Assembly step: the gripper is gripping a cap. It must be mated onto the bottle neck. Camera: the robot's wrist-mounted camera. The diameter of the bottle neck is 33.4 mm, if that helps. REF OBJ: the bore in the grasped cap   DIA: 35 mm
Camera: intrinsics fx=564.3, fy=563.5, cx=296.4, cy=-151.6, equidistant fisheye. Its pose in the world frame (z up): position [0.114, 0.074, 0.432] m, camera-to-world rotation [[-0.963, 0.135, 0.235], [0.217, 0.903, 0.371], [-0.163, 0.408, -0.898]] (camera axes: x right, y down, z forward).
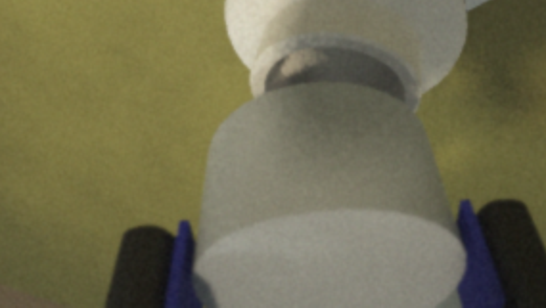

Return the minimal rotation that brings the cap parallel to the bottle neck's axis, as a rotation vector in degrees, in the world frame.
[-7, 13, 0]
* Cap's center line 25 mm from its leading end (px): (329, 277)
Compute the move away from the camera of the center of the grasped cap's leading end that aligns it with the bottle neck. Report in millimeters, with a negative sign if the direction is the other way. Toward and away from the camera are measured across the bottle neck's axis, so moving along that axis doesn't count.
-3.3
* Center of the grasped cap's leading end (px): (319, 163)
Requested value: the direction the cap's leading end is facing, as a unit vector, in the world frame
[0.22, 0.12, -0.97]
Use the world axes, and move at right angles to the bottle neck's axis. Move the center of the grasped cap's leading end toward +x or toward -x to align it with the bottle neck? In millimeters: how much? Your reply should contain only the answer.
-x, 1.5 mm
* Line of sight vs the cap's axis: 47 deg
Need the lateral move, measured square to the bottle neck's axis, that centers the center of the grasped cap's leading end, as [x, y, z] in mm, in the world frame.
[-1.5, -3.0, 0.0]
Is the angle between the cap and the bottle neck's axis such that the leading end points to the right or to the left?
Left
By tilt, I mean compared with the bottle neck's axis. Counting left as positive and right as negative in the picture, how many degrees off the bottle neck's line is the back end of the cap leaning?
-10°
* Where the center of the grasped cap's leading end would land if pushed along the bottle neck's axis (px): (329, 106)
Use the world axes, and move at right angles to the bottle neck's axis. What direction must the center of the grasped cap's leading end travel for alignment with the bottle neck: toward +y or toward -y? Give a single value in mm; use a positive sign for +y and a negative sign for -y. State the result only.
-3.0
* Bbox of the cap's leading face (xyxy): [209, 80, 427, 226]
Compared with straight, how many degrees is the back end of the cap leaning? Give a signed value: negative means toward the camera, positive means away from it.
-11°
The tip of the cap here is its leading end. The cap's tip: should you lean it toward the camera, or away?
toward
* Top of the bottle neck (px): (334, 96)
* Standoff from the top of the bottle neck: 14.0 mm
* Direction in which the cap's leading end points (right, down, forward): [-0.03, -0.25, 0.97]
